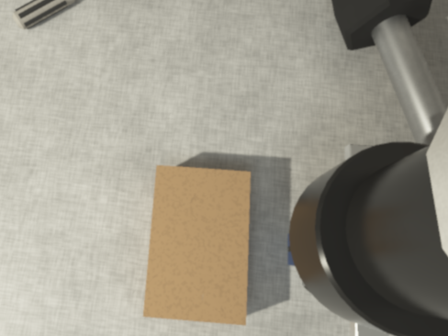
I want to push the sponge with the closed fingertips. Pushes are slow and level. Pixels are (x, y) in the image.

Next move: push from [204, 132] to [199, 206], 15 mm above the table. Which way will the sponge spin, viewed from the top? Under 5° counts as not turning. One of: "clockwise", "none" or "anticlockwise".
none

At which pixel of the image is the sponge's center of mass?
[197, 242]

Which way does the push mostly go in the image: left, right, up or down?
down
